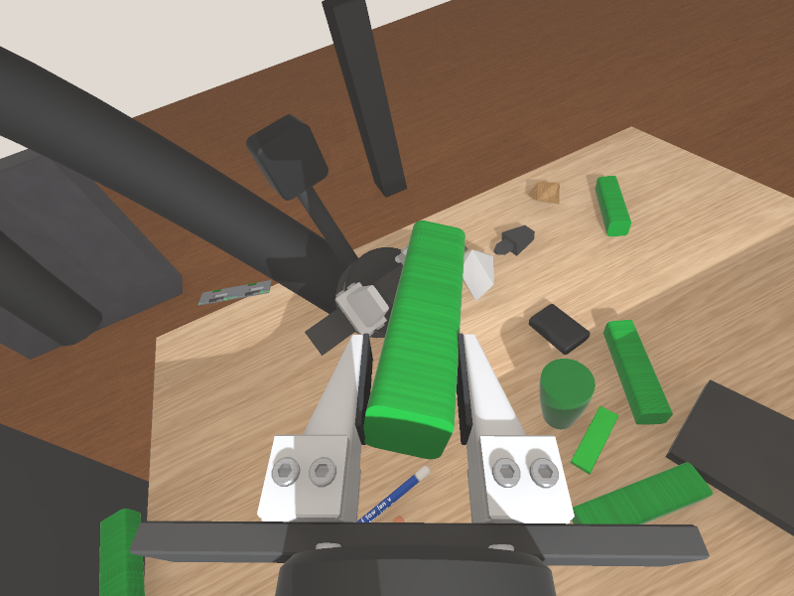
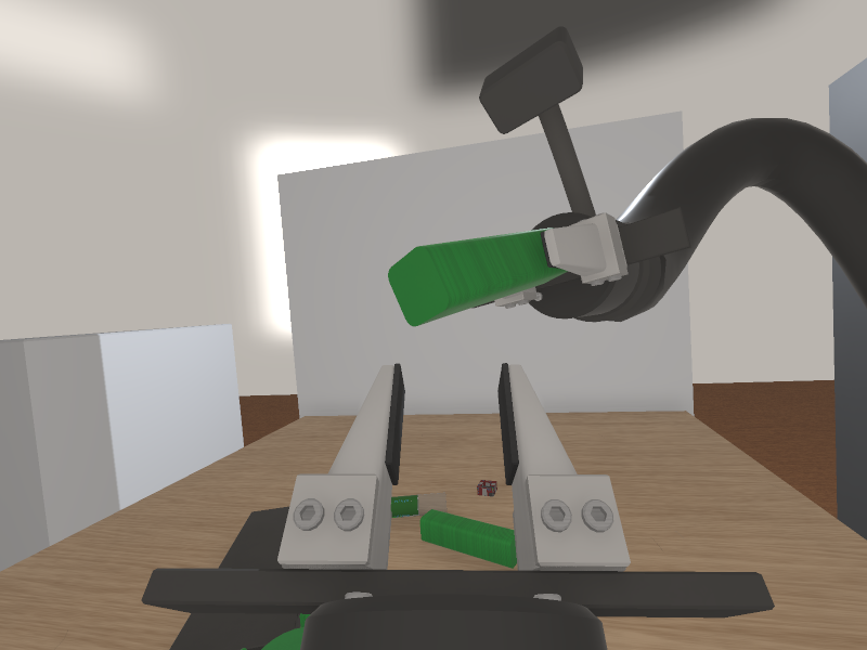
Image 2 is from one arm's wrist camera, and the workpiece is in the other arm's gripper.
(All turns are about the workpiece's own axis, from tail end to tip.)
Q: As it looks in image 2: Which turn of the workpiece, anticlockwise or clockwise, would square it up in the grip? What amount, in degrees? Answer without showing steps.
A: 10 degrees clockwise

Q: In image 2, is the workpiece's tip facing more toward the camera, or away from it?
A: toward

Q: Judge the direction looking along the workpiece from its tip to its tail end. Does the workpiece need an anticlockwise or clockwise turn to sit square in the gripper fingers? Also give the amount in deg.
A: 10 degrees clockwise

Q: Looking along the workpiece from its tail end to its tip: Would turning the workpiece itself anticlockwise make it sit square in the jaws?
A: yes
